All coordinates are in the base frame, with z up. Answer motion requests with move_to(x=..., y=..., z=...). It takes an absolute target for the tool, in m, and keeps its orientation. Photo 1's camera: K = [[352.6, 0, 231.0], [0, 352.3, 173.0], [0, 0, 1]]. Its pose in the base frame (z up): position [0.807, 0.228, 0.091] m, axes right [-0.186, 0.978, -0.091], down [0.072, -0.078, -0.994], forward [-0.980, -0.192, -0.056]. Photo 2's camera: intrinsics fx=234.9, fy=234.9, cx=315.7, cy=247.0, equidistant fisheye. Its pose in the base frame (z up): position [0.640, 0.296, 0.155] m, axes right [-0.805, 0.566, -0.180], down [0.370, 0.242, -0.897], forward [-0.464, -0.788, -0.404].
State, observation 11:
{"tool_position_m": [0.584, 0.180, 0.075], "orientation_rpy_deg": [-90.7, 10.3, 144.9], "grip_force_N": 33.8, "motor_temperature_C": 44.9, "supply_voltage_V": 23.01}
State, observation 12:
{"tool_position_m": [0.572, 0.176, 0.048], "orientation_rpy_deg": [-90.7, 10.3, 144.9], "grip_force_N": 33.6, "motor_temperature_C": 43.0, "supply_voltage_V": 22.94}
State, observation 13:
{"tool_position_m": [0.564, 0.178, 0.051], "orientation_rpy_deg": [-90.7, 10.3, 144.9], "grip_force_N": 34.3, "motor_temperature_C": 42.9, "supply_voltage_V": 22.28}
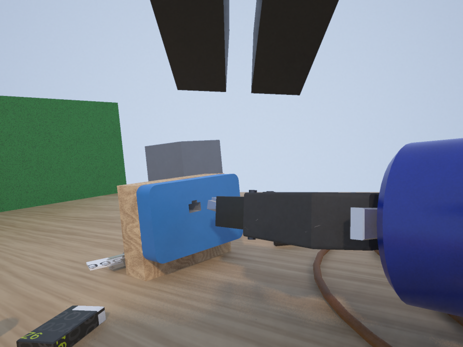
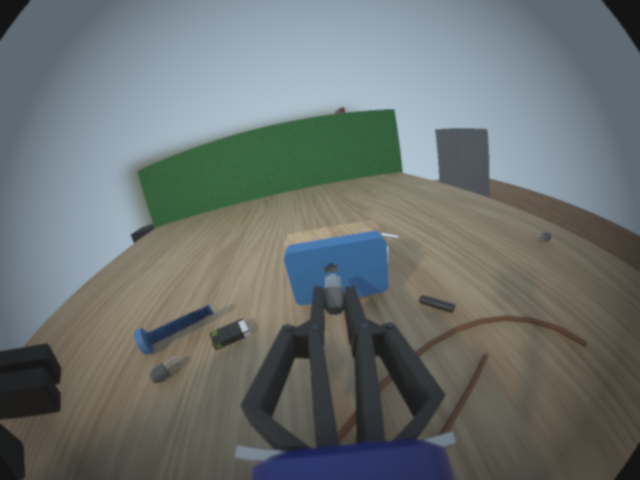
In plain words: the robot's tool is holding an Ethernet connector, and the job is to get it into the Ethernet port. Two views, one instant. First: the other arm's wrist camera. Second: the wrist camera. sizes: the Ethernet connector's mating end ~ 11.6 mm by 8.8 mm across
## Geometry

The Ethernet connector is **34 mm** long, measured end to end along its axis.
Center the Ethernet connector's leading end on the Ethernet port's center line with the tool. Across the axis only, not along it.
move_to(x=0.564, y=0.178, z=0.048)
